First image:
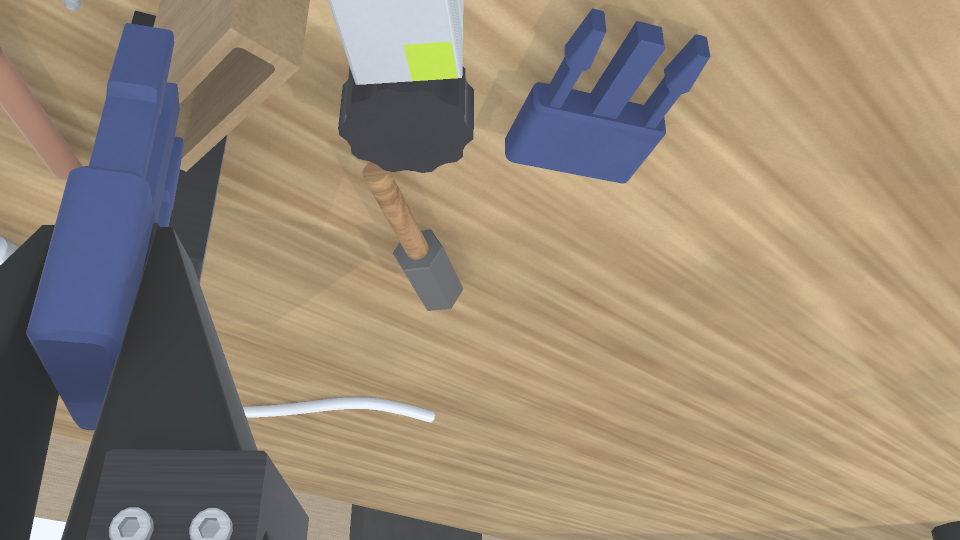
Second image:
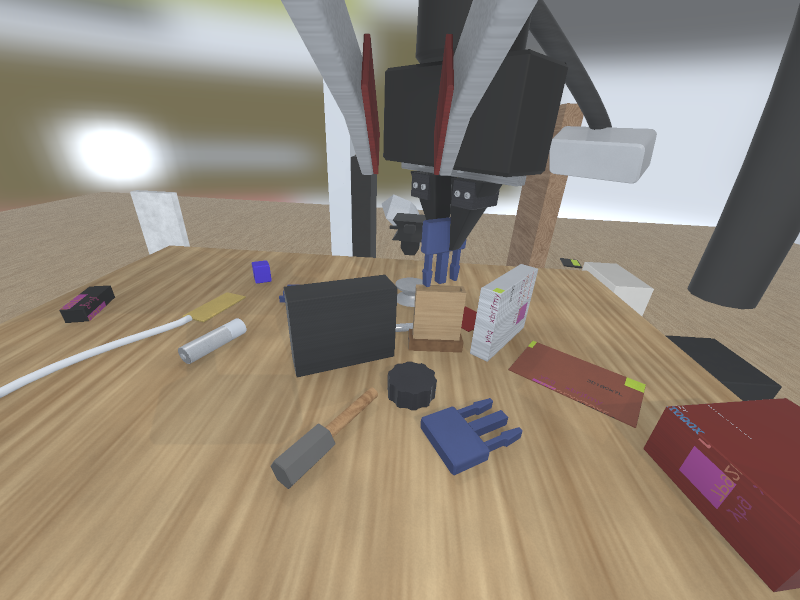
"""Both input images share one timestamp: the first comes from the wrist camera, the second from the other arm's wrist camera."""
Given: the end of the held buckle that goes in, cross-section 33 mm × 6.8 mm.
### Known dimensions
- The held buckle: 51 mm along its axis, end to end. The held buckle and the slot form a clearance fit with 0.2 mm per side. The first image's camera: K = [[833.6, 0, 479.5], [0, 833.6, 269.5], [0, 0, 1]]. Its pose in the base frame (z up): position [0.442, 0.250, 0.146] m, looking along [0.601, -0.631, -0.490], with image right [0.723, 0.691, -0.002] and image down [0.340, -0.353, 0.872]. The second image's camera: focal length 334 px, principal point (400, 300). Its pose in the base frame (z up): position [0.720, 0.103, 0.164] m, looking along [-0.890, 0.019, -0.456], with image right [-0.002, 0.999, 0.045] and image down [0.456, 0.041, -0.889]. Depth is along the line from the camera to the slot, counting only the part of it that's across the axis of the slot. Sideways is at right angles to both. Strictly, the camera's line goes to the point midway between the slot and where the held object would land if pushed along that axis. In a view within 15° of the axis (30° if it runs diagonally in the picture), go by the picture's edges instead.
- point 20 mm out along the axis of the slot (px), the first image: (185, 207)
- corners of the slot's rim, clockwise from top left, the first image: (236, 45), (278, 68), (180, 160), (141, 143)
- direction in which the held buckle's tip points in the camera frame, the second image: [-0.04, 0.88, 0.48]
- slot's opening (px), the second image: (440, 288)
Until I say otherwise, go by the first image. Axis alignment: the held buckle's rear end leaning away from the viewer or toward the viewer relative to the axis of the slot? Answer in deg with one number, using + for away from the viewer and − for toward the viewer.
0.8
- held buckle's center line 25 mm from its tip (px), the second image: (443, 252)
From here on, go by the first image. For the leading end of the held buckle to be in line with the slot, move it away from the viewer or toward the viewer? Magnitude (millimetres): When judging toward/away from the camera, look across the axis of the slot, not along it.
2.9 mm away
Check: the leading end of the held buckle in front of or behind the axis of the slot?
in front
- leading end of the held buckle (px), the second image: (440, 282)
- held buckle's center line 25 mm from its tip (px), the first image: (127, 224)
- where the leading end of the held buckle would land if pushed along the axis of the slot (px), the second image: (439, 284)
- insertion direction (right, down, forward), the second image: [-0.05, 0.89, 0.46]
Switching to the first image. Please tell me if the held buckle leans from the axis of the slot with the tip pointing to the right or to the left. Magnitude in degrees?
1.2 degrees left
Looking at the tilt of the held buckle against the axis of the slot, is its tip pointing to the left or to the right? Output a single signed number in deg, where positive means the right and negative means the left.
-1.2
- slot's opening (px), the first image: (205, 108)
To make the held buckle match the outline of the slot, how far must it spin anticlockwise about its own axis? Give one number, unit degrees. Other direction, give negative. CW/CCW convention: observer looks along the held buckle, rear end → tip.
-29.3
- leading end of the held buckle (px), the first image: (157, 91)
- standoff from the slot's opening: 1.7 mm
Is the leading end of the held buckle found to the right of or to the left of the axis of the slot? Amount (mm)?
7.8 mm left
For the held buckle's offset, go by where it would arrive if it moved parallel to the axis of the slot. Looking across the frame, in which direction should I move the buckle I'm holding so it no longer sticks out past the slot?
To the right.
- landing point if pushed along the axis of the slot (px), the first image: (159, 83)
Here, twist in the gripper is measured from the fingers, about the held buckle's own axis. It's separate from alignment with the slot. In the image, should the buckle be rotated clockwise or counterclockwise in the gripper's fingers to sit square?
counterclockwise
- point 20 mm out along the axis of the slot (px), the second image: (443, 264)
